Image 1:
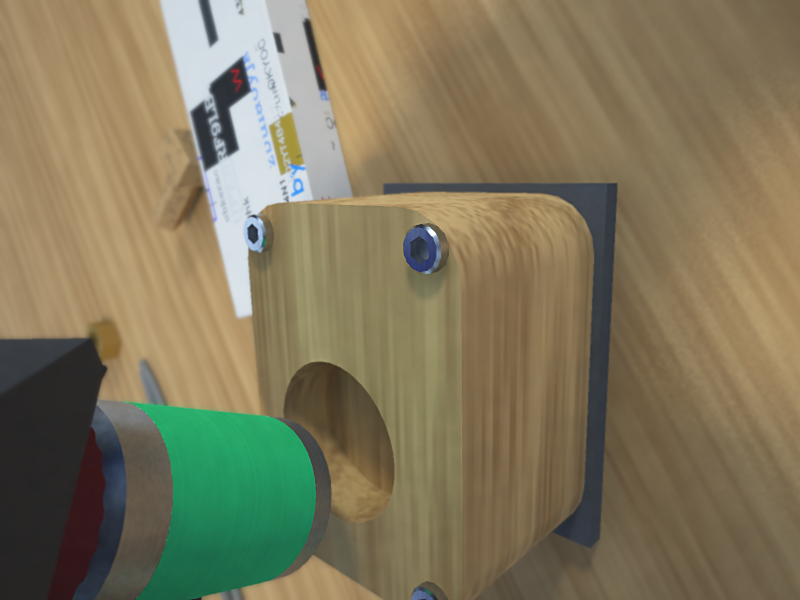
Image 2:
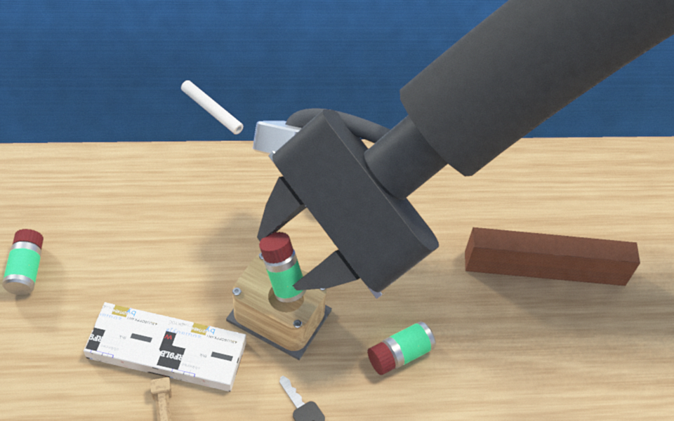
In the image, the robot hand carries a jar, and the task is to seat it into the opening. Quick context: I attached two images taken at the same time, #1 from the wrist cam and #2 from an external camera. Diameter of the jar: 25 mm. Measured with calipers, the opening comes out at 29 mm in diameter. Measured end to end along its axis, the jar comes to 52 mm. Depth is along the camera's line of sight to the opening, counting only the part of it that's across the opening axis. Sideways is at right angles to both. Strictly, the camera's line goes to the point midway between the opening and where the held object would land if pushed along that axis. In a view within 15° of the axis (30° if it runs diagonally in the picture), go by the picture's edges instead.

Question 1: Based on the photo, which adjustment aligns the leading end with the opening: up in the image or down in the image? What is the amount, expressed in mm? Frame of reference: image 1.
Up, 4 mm

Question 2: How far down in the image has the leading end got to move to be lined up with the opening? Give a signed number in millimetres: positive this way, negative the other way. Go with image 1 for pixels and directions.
-4

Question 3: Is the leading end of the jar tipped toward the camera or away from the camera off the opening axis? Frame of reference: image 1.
Away

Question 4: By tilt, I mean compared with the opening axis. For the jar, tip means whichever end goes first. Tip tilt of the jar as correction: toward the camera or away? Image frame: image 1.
As correction, the tip should be tilted 22° toward the camera.

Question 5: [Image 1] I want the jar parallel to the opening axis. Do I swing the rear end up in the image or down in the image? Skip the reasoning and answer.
Down

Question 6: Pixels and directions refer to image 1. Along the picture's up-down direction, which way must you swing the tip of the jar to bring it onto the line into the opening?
Upward

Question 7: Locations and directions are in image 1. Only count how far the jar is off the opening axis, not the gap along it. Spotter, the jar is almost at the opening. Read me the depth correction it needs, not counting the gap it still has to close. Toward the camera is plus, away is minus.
+4 mm

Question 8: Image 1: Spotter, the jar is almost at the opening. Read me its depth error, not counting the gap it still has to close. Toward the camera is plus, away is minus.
-4 mm
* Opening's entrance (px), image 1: [334, 442]
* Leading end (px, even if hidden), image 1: [277, 495]
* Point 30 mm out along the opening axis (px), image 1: [171, 515]
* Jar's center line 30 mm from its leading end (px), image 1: [114, 504]
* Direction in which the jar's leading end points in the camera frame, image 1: [0.50, 0.23, 0.83]
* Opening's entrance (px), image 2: [286, 296]
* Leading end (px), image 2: [291, 293]
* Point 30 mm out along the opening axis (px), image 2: [286, 276]
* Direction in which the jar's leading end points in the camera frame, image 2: [0.23, 0.81, 0.54]
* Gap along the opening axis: 11 mm
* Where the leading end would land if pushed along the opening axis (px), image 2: [291, 300]
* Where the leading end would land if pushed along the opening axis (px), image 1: [330, 469]

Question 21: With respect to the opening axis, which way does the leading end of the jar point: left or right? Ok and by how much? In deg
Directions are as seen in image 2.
Right, 16 deg

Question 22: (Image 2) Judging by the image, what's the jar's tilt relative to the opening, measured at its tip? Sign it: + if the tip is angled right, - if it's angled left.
16°
